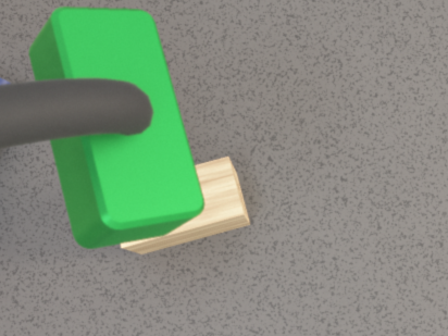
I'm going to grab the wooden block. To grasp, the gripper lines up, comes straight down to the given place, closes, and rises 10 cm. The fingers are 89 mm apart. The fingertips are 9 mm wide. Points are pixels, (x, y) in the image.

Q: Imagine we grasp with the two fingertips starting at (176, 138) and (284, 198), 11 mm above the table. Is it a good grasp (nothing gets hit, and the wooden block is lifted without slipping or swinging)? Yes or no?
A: No
